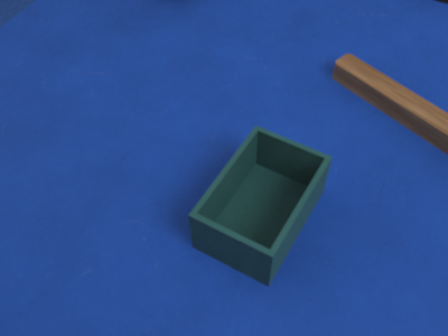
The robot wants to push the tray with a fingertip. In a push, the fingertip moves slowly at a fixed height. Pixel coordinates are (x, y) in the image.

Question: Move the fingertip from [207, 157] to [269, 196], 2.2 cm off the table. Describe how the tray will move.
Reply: It slides, and turns clockwise by about 30° (seen from above).
